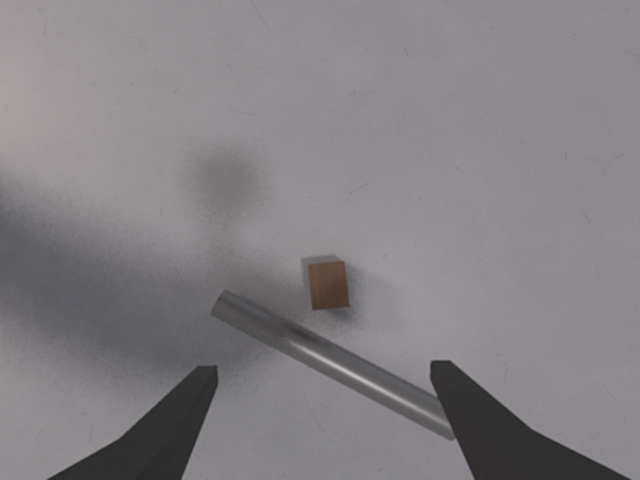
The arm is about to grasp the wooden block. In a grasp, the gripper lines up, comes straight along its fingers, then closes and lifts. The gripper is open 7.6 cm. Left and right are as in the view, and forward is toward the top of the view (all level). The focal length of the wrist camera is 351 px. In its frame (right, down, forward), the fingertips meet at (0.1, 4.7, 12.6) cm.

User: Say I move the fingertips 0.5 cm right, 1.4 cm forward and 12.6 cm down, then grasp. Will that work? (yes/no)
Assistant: yes

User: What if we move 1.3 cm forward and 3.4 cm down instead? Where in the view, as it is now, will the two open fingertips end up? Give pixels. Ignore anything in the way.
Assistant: (240, 320) and (406, 316)

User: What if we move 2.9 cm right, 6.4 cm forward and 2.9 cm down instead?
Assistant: (302, 207) and (472, 203)

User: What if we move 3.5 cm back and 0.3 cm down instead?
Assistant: (219, 467) and (428, 462)
